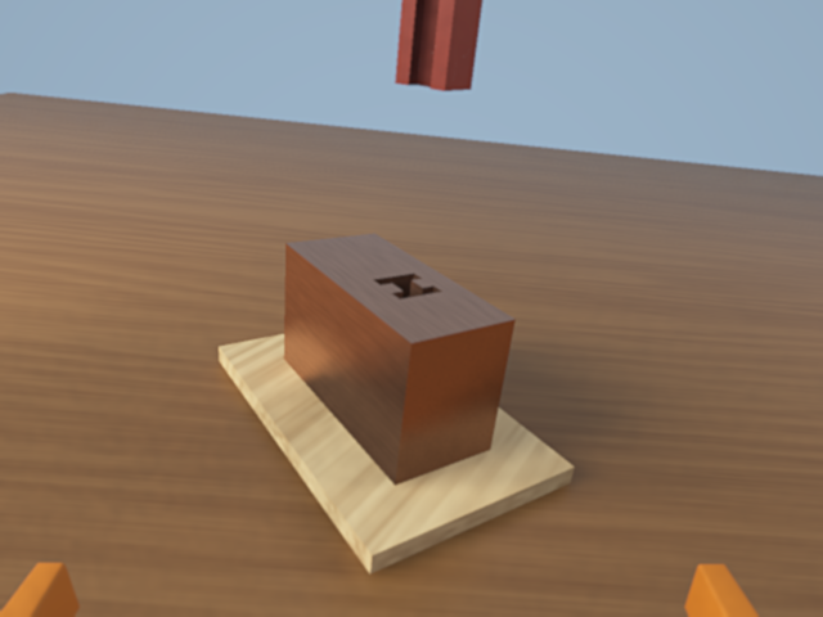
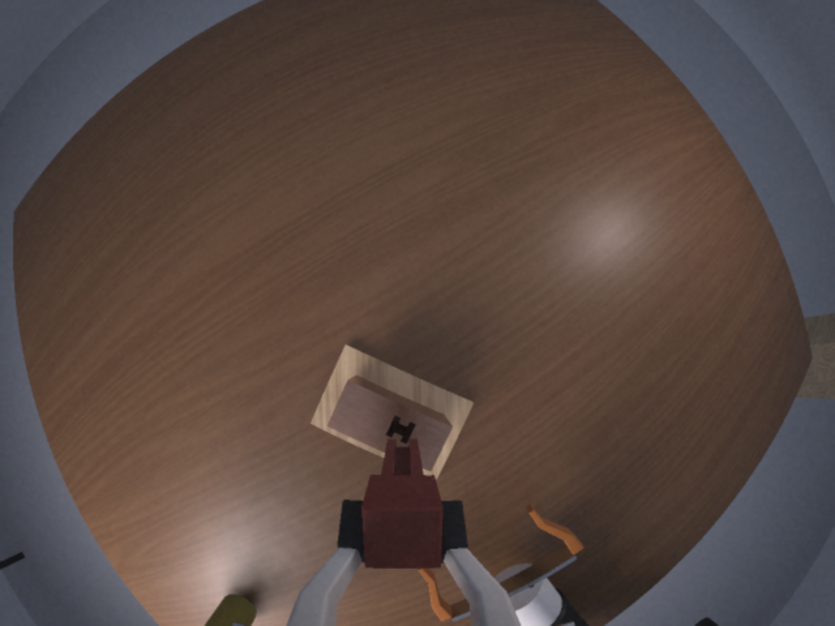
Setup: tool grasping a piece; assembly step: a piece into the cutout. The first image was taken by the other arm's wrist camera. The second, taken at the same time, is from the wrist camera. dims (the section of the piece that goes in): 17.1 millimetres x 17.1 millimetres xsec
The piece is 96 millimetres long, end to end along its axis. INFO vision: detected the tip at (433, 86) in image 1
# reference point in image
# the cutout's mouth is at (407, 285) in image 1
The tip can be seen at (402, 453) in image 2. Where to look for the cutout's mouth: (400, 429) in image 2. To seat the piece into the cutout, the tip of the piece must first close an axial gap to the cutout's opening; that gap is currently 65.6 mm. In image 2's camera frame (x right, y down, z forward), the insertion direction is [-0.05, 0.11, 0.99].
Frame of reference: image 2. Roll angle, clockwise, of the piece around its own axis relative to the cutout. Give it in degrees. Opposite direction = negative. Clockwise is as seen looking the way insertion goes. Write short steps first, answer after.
Across its tip, its midline runs from (387, 452) to (417, 453)
Matched to the cutout, that would run from (388, 447) to (415, 458)
So it's rolled about 24° counterclockwise
Final answer: -24
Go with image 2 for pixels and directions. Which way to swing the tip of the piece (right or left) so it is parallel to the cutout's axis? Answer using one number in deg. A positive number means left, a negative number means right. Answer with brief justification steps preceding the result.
Tip at (402, 453)
50 mm back along its center line: (402, 486)
If it were straight, that would be at (403, 486)
The difference has a component of 0.8 px left
At about 2.34 px/mm, that's 0.8 / 2.34 = 0.3 mm
Its tail end leans asin(0.3 / 50) = 0° that way
Final answer: 0
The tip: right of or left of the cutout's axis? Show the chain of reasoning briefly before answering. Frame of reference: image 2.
Tip at (402, 453), cutout at (400, 429)
Gap along the axis ≈ 65.6 mm
Pushed straight in, it lands at (401, 427)
Its miss has a component of 1.0 px right
Scale that way ≈ 1.31 px/mm
Offset = 1.0 / 1.31 = 0.8 mm
Final answer: right
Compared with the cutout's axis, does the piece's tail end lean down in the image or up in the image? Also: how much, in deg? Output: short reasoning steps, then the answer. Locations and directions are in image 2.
Tip at (402, 453)
50 mm back along its center line: (402, 486)
If it were straight, that would be at (403, 486)
The difference has a component of 0.4 px up in the image
At about 2.06 px/mm, that's 0.4 / 2.06 = 0.2 mm
Its tail end leans asin(0.2 / 50) = 0° that way
Final answer: 0°
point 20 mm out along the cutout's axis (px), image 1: (413, 230)
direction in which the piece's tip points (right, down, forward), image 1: [-0.10, 0.91, 0.41]
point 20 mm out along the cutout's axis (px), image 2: (400, 436)
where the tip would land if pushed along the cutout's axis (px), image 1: (411, 284)
